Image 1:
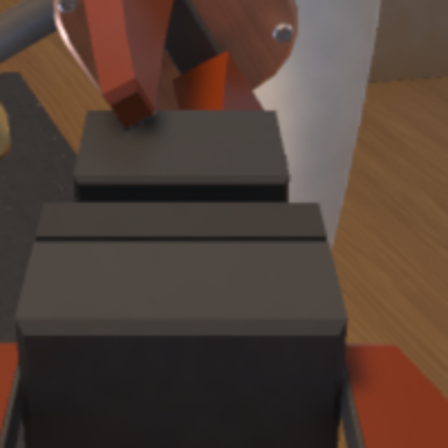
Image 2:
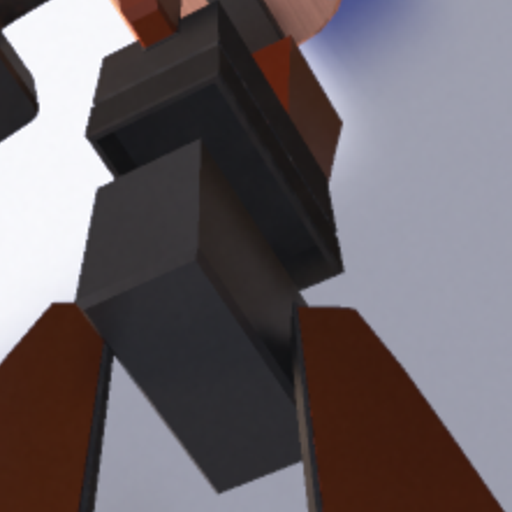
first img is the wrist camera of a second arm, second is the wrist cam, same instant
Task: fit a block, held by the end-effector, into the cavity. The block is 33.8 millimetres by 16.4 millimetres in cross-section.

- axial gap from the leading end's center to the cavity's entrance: 7.9 mm
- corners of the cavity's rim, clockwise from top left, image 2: (95, 140), (214, 82), (333, 271), (219, 320)
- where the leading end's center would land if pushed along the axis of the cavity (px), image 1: (181, 257)
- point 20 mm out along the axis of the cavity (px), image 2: (217, 313)
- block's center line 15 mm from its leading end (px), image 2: (208, 336)
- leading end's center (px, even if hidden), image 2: (208, 249)
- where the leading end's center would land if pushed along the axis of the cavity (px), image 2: (209, 211)
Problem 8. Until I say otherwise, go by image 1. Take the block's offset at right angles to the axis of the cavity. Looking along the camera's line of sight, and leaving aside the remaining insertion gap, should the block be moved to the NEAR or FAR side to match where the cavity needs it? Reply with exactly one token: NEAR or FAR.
FAR
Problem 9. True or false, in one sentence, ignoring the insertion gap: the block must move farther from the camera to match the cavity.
True, it must move farther from the camera.
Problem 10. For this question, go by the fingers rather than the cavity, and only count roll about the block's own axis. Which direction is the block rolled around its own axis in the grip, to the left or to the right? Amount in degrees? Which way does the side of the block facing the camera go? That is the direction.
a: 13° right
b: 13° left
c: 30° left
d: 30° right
d
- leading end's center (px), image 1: (181, 223)
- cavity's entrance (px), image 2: (217, 207)
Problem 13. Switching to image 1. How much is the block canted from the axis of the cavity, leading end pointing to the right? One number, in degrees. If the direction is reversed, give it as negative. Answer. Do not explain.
0
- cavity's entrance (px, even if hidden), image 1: (181, 265)
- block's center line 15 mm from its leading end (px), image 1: (181, 168)
